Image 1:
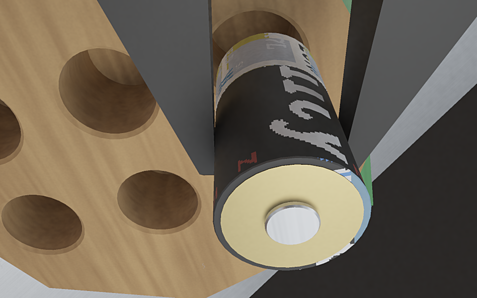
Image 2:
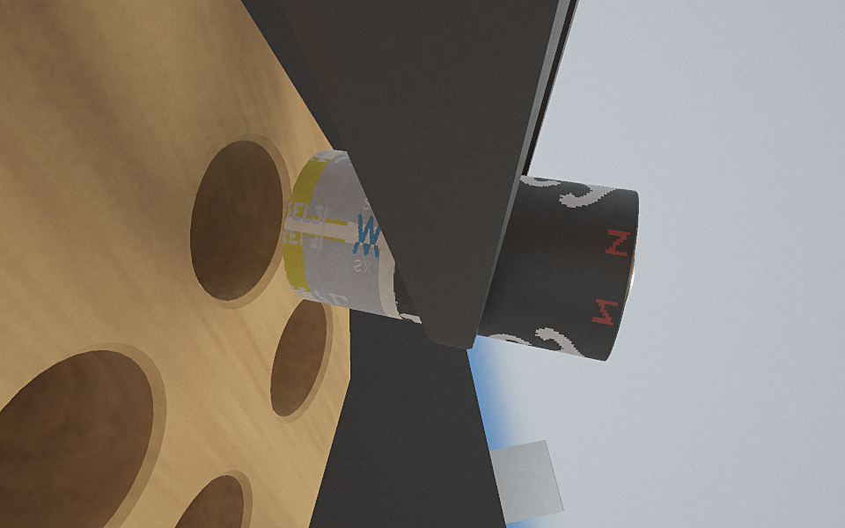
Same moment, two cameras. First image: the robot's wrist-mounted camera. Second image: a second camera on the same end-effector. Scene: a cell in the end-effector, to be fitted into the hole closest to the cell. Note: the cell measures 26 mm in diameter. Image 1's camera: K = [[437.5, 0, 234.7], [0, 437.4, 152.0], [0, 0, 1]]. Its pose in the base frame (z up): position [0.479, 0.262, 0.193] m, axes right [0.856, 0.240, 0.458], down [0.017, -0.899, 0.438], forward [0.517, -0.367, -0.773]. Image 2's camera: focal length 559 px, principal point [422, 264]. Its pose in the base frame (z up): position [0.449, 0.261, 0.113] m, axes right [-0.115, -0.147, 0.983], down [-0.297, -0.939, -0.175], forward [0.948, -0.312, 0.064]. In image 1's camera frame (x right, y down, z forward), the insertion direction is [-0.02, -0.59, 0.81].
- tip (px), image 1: [266, 81]
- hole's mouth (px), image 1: [255, 62]
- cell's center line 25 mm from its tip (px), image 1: [276, 135]
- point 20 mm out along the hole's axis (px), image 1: [260, 97]
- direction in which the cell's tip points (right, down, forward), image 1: [-0.02, -0.59, 0.81]
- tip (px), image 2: [319, 225]
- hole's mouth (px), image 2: [248, 222]
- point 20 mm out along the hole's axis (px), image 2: [354, 241]
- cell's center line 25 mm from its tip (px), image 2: [460, 249]
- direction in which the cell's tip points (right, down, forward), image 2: [-0.96, -0.17, 0.24]
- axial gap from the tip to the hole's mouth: 1.27 cm
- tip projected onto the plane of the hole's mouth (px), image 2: [254, 214]
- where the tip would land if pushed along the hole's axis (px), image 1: [263, 60]

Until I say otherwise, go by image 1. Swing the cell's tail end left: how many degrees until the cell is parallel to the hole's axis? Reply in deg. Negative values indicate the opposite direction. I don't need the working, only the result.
0

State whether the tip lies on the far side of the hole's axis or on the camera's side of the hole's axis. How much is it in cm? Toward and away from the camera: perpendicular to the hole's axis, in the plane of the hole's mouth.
0.02 cm to the camera's side

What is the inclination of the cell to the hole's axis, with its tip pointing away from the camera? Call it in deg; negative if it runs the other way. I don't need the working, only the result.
0
